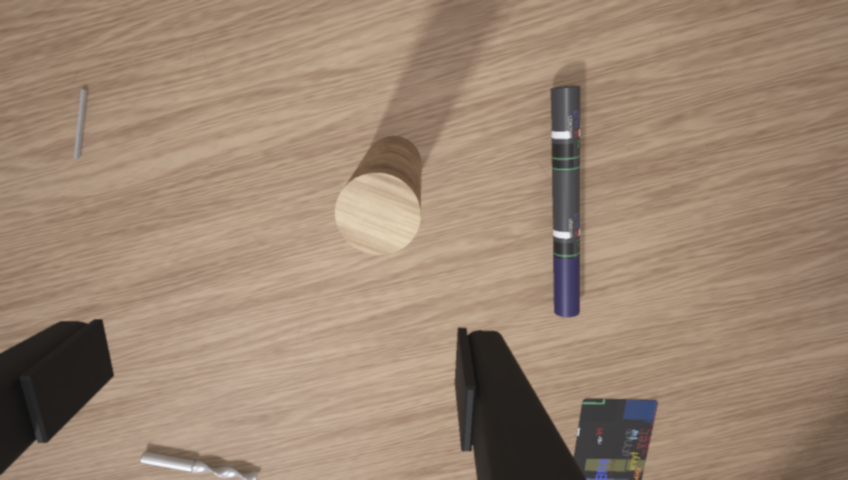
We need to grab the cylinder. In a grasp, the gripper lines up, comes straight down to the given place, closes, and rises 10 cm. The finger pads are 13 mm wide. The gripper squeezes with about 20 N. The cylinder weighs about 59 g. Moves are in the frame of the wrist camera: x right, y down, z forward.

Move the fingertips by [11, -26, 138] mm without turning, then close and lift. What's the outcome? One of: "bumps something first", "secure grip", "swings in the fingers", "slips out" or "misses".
slips out

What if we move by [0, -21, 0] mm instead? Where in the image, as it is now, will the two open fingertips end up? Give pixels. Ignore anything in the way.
[109, 245] and [455, 254]

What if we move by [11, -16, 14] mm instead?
[197, 264] and [500, 271]

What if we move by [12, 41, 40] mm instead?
[242, 463] and [490, 468]

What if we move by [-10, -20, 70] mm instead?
[208, 246] and [413, 251]

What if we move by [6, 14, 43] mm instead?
[225, 363] and [468, 368]
